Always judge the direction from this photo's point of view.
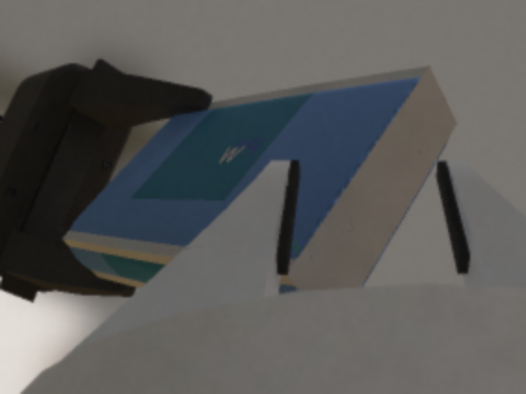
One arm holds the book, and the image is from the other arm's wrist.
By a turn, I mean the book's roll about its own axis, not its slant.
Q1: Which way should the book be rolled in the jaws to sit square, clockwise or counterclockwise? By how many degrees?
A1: Counterclockwise, 22°
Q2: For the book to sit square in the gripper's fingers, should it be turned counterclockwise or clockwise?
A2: Counterclockwise
